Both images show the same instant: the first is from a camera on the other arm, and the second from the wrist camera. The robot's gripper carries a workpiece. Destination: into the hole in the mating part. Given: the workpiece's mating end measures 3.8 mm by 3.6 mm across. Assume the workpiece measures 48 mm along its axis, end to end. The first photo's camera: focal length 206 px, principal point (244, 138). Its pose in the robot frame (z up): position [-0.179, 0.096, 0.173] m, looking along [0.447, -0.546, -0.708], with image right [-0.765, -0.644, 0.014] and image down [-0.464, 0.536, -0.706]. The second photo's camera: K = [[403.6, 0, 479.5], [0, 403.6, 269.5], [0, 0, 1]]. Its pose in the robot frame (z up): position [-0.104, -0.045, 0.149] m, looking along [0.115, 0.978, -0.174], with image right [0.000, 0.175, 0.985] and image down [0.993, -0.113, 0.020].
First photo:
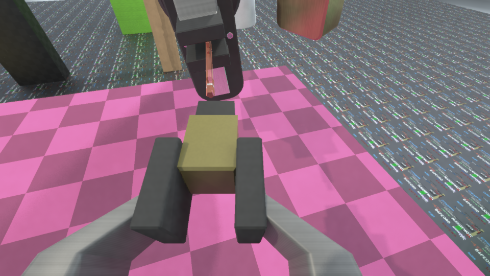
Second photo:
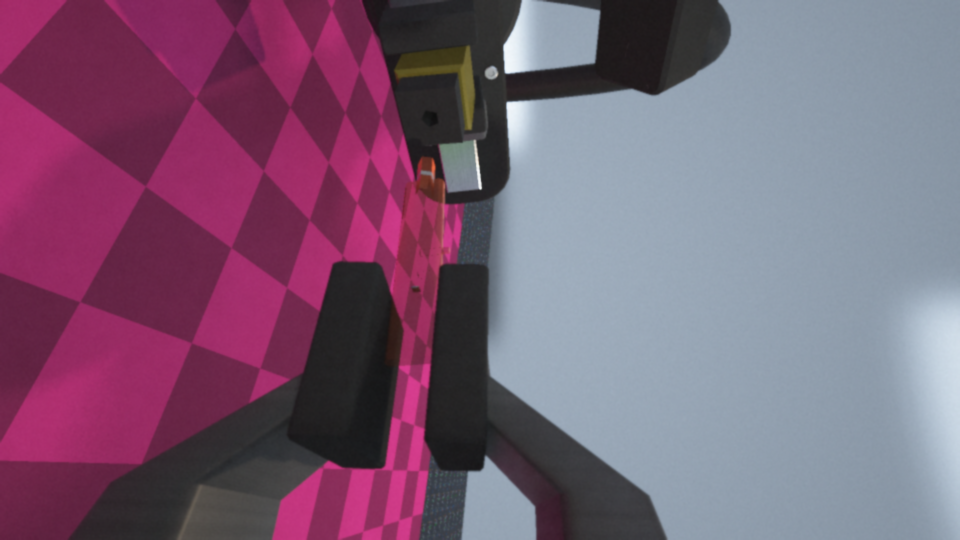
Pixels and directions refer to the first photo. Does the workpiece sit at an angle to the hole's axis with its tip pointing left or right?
Right
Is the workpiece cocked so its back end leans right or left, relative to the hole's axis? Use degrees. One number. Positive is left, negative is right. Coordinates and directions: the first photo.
8
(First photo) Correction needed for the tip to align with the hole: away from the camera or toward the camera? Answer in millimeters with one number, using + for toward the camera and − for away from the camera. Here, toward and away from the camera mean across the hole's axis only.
1
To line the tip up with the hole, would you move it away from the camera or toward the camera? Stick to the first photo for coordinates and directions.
Toward
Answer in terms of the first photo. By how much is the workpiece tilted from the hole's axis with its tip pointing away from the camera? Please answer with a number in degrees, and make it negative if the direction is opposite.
2
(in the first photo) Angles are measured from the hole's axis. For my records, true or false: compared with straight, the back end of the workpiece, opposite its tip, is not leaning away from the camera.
True
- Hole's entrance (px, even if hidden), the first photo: (218, 113)
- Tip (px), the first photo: (210, 95)
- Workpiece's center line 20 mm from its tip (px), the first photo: (209, 68)
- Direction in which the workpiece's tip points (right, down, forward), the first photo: [0.12, 0.80, -0.59]
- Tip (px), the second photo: (426, 162)
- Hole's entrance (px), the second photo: (430, 118)
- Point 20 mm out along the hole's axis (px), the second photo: (418, 163)
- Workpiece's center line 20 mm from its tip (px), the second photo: (422, 227)
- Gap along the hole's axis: 12 mm
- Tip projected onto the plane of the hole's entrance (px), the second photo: (433, 136)
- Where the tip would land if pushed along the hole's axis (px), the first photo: (207, 114)
